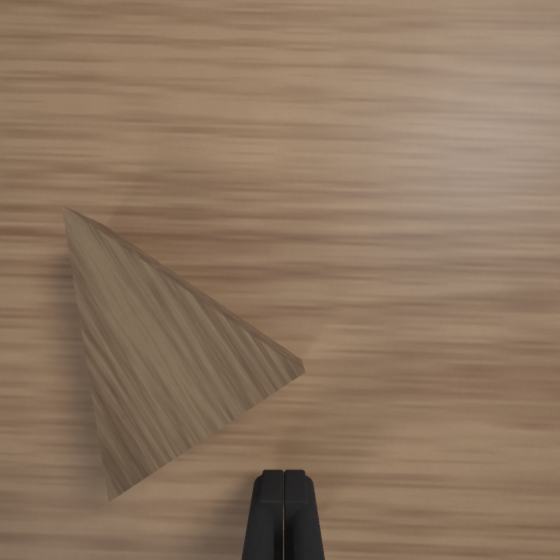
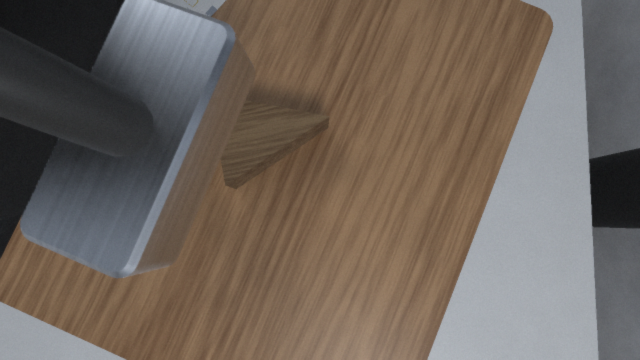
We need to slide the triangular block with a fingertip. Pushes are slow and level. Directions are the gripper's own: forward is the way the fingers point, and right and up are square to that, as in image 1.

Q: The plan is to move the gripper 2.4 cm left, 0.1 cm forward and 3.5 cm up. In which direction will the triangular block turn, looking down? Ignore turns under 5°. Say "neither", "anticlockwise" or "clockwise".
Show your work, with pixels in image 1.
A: The push goes from [283, 510] to [206, 393].
In image 1, it goes mostly up.
The center of mass is at [172, 352]. Projected to the push's height, it's at [177, 350].
The push's line passes through the center of mass.
Pushing up, through the center of mass, slides it with almost no turn.
Answer: neither

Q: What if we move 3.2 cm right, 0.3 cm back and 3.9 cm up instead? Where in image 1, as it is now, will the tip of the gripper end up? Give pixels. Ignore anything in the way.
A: [391, 386]

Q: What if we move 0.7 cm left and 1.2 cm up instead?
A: [260, 469]
